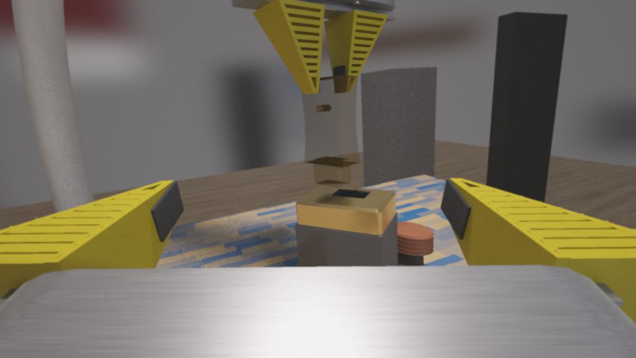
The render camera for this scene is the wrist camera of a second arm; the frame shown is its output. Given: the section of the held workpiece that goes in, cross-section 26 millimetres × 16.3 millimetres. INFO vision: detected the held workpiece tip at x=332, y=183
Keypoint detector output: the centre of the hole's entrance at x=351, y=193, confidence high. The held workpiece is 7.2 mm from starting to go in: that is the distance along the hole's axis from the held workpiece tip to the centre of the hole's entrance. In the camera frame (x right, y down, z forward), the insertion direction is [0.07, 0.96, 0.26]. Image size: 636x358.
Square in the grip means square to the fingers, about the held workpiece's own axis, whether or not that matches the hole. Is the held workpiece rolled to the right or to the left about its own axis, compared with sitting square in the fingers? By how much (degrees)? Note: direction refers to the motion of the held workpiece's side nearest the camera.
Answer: right, 11.4°
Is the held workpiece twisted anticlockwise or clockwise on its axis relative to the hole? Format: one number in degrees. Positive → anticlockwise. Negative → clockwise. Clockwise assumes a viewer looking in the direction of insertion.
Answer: -16.5
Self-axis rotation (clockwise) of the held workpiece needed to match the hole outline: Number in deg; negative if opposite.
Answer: -16.5
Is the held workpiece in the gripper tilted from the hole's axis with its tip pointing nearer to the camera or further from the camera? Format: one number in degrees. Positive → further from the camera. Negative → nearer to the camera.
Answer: -1.6
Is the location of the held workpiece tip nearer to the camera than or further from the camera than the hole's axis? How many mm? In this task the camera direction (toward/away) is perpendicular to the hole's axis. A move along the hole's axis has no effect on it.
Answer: Can't tell exactly from this view: somewhere between 1.0 mm further and 13.0 mm further. I'd look again from closer, or from another side.
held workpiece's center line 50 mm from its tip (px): x=329, y=121
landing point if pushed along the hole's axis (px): x=332, y=191
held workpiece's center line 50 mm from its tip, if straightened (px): x=328, y=122
